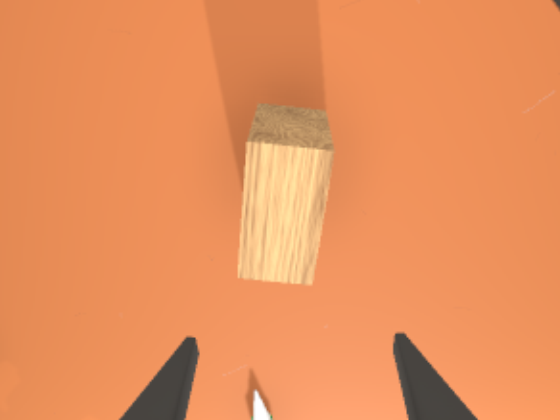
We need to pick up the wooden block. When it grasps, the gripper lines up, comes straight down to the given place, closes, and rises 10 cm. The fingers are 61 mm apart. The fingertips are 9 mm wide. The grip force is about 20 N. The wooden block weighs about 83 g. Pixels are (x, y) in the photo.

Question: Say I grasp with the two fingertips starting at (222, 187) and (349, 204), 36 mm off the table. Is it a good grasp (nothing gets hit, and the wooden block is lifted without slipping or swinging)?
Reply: Yes
